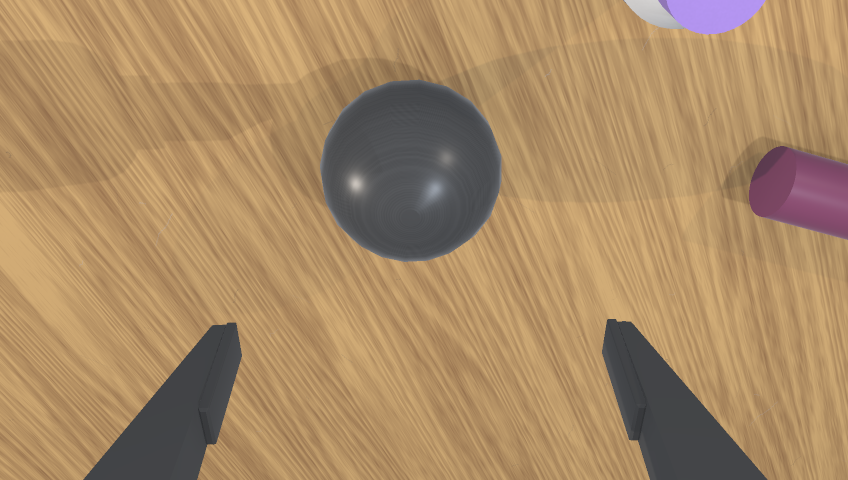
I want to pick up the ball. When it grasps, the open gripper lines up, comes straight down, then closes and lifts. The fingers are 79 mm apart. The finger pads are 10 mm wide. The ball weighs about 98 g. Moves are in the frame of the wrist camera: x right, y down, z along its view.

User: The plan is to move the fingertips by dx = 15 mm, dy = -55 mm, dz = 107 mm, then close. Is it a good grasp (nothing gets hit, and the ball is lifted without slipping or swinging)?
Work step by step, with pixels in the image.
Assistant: Open fingertips: [355, 144] and [575, 142]
Their height above the table: 42 mm
Way in: a finger hits the ball at [351, 176].
Answer: No
